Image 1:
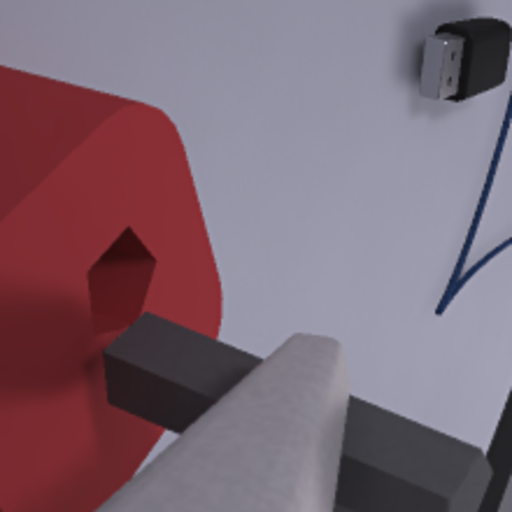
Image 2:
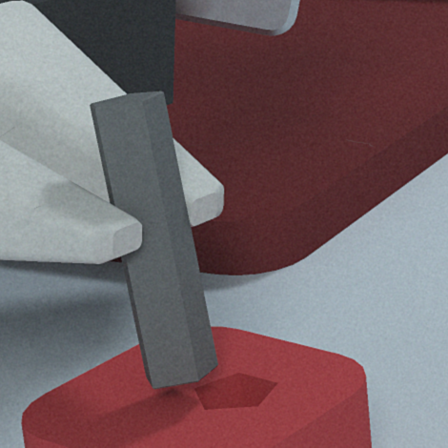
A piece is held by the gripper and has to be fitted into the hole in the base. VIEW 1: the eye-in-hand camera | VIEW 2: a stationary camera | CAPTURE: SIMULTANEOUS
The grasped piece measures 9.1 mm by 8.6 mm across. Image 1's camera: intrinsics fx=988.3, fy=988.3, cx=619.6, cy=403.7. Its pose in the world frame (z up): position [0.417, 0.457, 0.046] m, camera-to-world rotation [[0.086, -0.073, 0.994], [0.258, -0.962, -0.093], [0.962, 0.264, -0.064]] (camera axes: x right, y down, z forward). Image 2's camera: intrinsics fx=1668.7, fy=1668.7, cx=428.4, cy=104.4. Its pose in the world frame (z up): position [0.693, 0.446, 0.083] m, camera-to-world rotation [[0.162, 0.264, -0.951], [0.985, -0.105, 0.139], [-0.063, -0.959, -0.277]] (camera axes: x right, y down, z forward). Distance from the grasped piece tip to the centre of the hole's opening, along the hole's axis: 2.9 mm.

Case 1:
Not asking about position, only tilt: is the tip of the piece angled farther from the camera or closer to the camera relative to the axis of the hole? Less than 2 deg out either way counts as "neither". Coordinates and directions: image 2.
Closer

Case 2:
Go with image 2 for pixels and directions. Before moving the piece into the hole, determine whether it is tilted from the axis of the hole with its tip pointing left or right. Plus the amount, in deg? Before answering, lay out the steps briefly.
Tip at (180, 376)
30 mm back along its center line: (132, 137)
If it were straight, that would be at (154, 141)
The difference has a component of 22.3 px left
At about 8.59 px/mm, that's 22.3 / 8.59 = 2.6 mm
Its rear end leans asin(2.6 / 30) = 5° that way, so its tip points right
Final answer: Right, 5 deg
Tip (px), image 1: (135, 358)
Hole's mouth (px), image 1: (121, 284)
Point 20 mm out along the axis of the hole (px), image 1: (327, 340)
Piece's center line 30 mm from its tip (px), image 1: (420, 479)
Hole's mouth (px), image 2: (234, 391)
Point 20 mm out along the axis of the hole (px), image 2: (219, 239)
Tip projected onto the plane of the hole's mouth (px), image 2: (183, 397)
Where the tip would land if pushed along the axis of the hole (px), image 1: (106, 350)
